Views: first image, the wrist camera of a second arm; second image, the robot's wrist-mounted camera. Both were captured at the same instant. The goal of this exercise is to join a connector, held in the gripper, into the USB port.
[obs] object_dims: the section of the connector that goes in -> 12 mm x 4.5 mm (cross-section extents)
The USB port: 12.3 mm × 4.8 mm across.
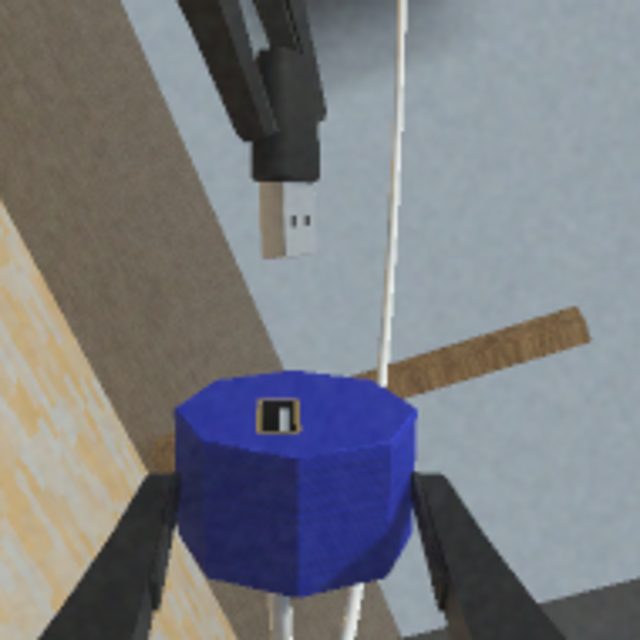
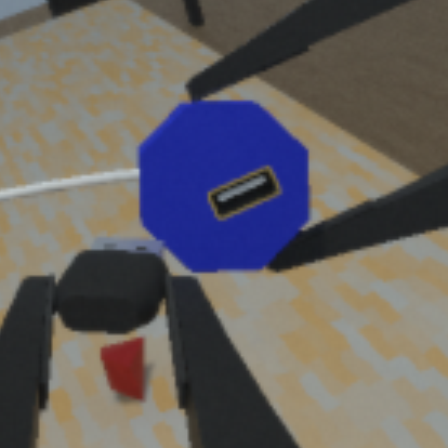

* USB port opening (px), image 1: (278, 415)
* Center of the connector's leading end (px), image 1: (289, 256)
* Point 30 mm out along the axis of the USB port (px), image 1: (278, 204)
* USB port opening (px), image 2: (244, 193)
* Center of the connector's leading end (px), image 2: (130, 250)
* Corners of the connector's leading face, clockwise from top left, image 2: (95, 236), (164, 239), (164, 265), (95, 262)
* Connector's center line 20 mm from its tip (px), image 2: (112, 287)
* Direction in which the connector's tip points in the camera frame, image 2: [0.15, -0.11, 0.98]
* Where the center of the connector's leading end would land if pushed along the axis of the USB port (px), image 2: (130, 233)
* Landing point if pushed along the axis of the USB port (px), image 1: (288, 364)
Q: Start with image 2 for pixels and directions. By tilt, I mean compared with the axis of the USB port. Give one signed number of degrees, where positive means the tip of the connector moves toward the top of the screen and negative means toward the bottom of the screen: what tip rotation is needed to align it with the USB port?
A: -5
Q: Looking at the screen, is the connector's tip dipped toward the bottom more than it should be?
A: No
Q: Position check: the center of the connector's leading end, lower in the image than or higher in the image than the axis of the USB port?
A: Lower
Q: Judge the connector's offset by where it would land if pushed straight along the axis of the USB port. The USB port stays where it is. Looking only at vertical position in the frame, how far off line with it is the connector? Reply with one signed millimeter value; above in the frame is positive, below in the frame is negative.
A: -7.8 mm
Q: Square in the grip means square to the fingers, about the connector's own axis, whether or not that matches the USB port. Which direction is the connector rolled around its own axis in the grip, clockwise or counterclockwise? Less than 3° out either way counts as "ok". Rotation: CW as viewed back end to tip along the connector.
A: ok
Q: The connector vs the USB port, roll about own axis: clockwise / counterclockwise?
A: Clockwise
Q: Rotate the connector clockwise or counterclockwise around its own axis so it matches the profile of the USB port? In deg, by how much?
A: 25° counterclockwise
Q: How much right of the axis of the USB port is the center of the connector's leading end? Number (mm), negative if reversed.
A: -21.9
